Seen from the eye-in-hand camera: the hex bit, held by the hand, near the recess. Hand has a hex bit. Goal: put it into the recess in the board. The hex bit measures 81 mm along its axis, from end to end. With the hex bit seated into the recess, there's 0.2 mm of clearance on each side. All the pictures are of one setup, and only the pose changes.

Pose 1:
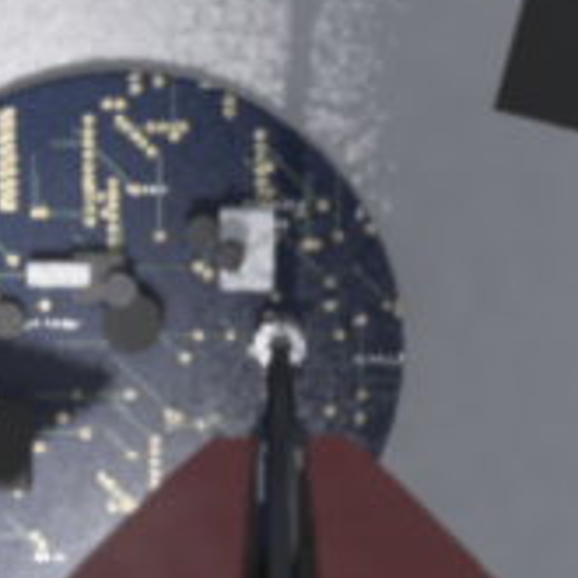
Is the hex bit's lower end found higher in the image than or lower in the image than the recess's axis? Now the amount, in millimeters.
0.0 mm
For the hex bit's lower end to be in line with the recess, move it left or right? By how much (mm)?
0.0 mm
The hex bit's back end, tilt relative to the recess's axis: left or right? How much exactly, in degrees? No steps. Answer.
0°
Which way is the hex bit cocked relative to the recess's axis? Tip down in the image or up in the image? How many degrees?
0°
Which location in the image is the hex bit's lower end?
[280, 356]
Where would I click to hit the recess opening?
[280, 345]
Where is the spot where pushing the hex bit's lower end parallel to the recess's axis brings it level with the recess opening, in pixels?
[280, 345]

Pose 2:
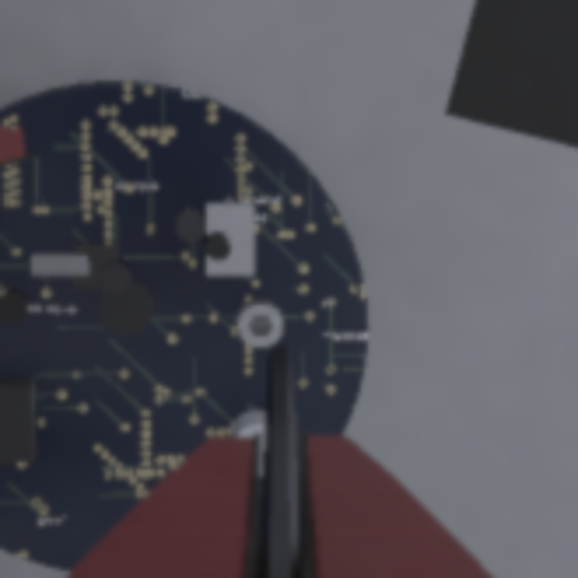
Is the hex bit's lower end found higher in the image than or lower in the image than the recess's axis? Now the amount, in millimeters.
2.2 mm higher
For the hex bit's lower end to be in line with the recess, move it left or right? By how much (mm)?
0.6 mm left
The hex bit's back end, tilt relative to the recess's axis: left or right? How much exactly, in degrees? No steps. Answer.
4° left
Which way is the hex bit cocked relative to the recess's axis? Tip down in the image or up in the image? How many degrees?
0°
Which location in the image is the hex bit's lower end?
[280, 356]
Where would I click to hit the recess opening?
[260, 325]
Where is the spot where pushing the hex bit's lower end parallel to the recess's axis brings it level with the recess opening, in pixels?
[264, 310]

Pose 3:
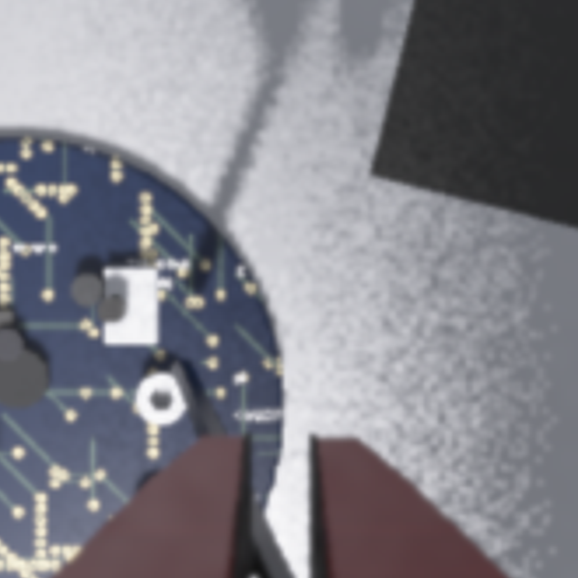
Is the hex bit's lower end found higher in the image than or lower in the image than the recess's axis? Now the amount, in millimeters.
4.9 mm higher
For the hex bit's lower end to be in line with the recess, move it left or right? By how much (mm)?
3.6 mm left
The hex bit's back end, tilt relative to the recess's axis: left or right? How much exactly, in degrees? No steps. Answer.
9° right
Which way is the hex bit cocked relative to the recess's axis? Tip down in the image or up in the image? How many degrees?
6° up
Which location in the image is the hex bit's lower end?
[183, 370]
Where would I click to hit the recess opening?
[161, 399]
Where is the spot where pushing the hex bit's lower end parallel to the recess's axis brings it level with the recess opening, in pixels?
[189, 360]

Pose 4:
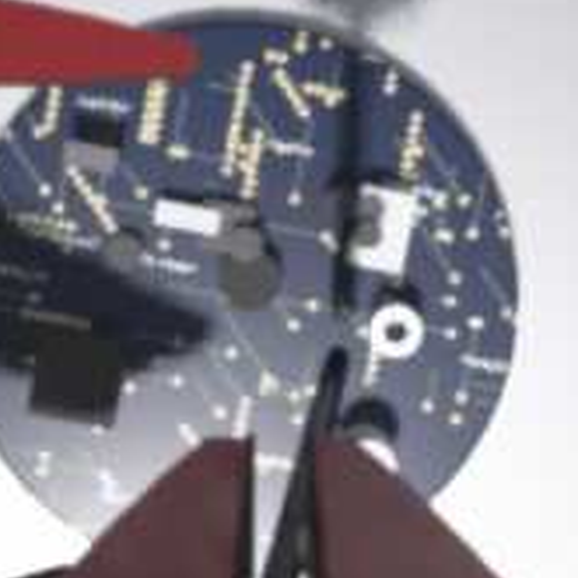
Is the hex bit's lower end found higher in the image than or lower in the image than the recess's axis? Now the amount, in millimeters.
2.5 mm lower
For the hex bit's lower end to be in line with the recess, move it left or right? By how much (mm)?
7.1 mm right
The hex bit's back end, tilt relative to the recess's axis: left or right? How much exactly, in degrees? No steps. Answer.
6° left
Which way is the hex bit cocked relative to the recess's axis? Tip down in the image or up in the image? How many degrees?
0°
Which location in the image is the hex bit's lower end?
[338, 356]
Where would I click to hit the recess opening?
[396, 331]
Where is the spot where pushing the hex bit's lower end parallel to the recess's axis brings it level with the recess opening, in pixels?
[337, 351]

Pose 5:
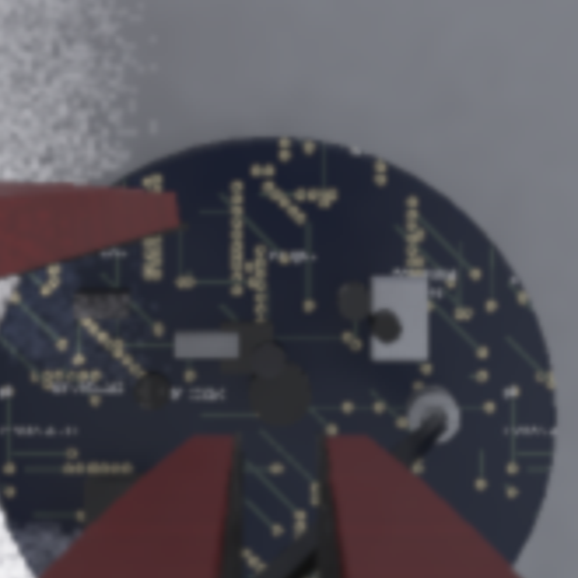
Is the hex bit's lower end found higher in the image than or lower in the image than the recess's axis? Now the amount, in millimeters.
0.1 mm lower
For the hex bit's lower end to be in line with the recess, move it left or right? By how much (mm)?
0.1 mm right
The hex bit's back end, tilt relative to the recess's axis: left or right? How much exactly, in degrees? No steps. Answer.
15° left
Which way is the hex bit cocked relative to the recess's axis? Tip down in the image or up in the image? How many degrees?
5° down
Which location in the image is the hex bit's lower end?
[436, 425]
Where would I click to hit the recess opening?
[434, 418]
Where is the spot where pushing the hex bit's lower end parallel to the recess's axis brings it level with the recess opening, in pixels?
[433, 419]

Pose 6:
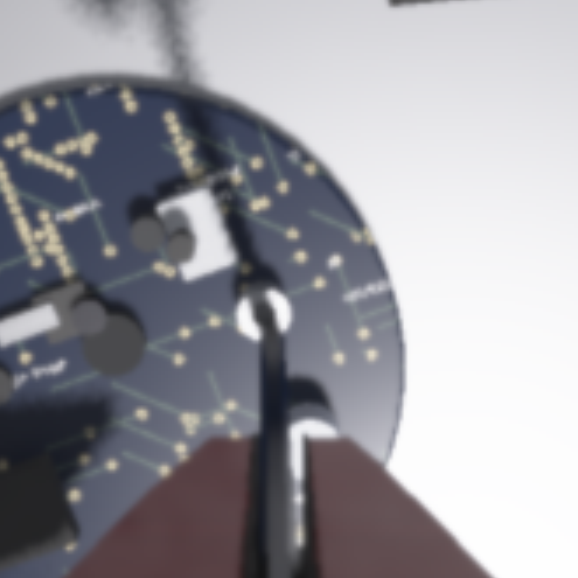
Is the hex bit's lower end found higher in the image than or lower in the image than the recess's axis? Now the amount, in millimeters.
2.6 mm lower
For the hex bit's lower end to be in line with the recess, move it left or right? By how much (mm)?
0.9 mm left
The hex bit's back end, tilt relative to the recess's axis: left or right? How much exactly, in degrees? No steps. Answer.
0°
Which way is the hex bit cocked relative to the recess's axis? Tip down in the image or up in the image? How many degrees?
0°
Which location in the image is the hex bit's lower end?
[271, 336]
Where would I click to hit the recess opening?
[263, 314]
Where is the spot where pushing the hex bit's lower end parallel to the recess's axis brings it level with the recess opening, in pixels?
[271, 336]

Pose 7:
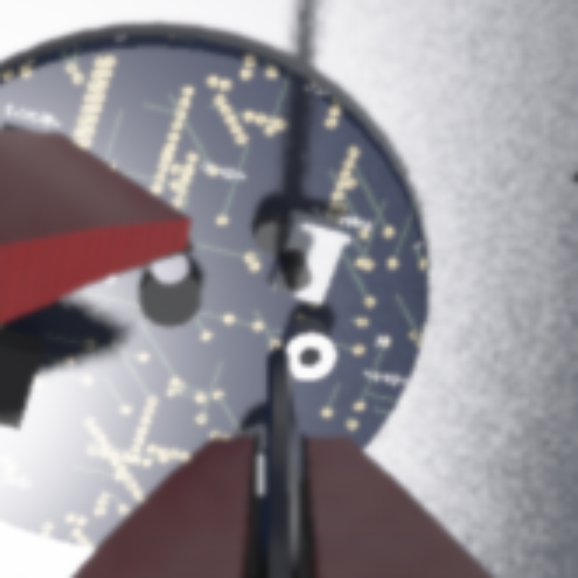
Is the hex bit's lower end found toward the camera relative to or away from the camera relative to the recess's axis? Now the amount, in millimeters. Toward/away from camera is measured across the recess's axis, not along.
4.0 mm toward
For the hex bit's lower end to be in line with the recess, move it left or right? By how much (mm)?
3.5 mm right
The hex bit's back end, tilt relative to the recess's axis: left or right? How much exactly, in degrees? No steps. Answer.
3° left
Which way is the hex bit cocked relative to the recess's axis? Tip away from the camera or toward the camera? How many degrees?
17° away
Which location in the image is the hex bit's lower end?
[280, 356]
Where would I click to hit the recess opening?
[309, 357]
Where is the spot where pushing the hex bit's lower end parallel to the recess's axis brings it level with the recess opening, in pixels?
[275, 337]

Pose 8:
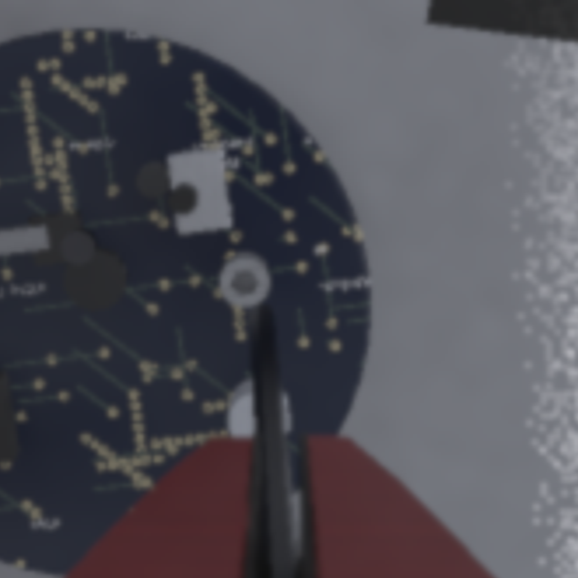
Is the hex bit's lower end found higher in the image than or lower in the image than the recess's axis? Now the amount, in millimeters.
2.5 mm lower
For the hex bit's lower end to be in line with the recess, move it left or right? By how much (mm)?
2.1 mm left
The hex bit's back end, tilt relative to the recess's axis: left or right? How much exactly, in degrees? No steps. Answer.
1° right
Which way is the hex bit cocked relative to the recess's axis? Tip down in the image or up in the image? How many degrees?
5° up
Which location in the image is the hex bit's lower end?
[261, 314]
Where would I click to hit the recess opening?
[244, 282]
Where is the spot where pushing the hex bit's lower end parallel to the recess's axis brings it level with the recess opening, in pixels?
[261, 302]
